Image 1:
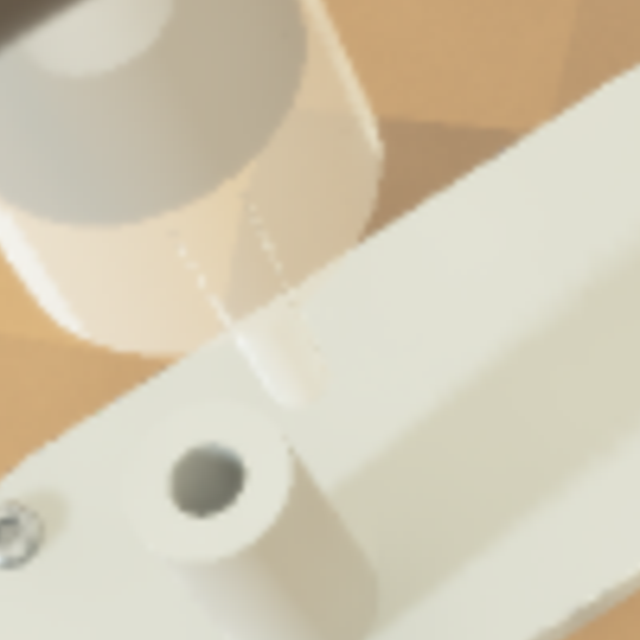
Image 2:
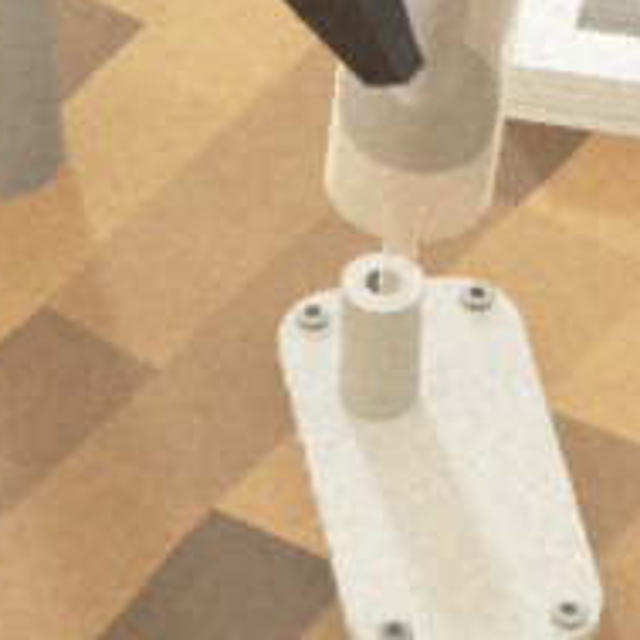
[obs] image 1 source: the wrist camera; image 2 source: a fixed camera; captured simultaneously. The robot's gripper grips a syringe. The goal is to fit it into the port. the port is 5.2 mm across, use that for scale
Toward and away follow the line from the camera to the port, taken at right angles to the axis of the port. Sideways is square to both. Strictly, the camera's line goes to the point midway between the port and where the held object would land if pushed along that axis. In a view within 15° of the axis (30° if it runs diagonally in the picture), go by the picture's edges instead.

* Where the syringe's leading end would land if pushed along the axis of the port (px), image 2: (390,325)
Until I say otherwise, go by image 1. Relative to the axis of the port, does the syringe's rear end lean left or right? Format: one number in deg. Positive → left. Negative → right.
-3
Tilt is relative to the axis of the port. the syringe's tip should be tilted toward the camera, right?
no
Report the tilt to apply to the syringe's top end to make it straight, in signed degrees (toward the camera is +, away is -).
+3°
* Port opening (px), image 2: (383,282)
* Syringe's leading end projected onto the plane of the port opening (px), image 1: (321,415)
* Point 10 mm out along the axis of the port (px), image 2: (385,228)
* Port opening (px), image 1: (207,479)
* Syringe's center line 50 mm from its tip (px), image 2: (431,22)
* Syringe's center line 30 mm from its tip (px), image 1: (148,105)
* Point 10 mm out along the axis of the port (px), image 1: (156,413)
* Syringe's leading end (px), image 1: (298,380)
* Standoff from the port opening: 5.2 mm
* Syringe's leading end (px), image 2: (392,297)
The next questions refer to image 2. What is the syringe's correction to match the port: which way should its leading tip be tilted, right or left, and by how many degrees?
Right, 4 degrees
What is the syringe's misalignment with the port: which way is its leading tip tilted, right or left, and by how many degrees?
Left, 4 degrees
